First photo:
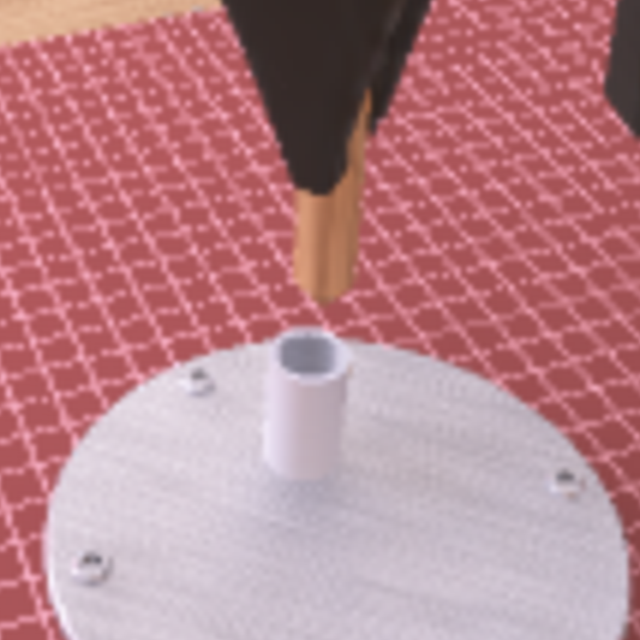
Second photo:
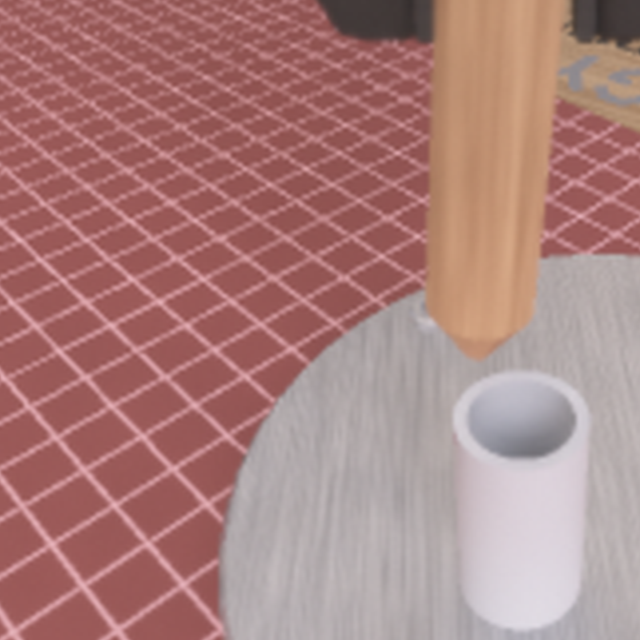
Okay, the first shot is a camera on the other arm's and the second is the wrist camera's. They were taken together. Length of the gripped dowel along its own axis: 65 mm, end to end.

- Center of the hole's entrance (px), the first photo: [309, 354]
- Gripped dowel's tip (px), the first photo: [322, 302]
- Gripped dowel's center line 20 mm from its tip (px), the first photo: [328, 215]
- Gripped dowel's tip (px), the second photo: [477, 353]
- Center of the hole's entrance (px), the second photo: [521, 417]
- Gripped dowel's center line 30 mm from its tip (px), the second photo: [493, 89]
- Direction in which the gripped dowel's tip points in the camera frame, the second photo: [-0.06, 0.86, 0.51]
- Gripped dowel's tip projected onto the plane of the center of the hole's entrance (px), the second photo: [478, 417]
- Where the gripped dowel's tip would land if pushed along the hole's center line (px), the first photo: [319, 339]

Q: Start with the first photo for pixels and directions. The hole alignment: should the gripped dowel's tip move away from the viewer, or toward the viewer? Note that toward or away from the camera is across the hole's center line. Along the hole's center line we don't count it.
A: Toward

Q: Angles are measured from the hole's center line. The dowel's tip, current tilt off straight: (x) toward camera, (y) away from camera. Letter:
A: y

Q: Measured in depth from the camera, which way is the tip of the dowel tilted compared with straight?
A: Away from the camera

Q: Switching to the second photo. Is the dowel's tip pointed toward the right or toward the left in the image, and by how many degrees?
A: Toward the left, 3.7°

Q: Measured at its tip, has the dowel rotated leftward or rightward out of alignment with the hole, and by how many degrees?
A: Leftward, 3.7°
